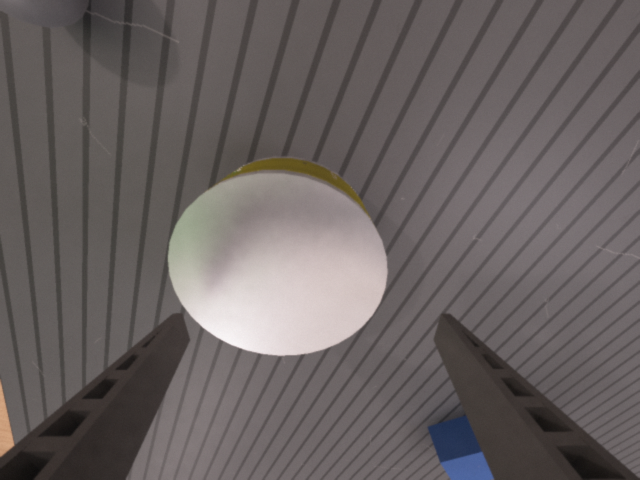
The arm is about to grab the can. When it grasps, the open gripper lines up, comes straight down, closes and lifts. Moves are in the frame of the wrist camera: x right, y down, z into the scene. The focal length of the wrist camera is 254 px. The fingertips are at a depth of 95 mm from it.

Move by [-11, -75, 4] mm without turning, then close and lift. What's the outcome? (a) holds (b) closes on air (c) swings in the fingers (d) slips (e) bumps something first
b

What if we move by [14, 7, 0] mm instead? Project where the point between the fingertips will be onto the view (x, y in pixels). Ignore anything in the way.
[352, 346]
